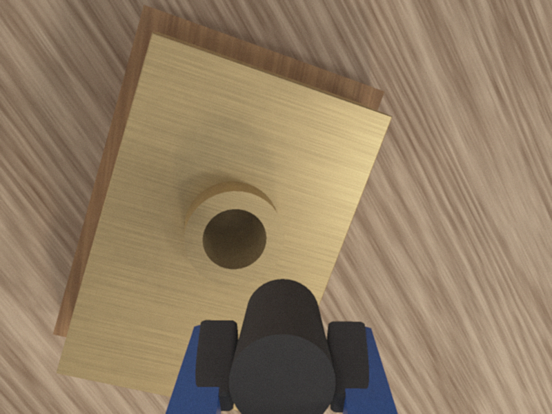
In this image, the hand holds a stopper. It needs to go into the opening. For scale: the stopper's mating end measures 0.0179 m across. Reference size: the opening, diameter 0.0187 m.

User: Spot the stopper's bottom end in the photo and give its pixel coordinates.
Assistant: (282, 313)
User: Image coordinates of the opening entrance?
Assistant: (234, 239)
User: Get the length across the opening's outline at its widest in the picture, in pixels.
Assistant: 64 px
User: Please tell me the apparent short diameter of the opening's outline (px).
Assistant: 60 px
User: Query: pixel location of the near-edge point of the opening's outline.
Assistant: (226, 210)
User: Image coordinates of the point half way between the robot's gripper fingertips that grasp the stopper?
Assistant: (282, 329)
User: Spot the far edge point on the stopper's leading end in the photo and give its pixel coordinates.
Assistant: (291, 346)
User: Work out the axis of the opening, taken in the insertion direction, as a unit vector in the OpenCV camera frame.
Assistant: [-0.15, -0.28, 0.95]
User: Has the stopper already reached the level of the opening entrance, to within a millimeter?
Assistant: no
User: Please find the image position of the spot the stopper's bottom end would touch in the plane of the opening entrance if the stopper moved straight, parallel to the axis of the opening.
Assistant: (261, 250)
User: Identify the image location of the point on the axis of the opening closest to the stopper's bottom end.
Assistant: (248, 300)
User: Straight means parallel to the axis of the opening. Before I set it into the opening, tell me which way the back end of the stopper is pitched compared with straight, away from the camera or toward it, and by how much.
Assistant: Toward the camera by 5.9°
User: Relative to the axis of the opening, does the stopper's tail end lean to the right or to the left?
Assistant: left
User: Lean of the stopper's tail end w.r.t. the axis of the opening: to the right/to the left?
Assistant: left
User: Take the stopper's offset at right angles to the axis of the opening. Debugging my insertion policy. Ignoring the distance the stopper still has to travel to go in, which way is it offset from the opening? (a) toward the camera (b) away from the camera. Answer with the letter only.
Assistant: b
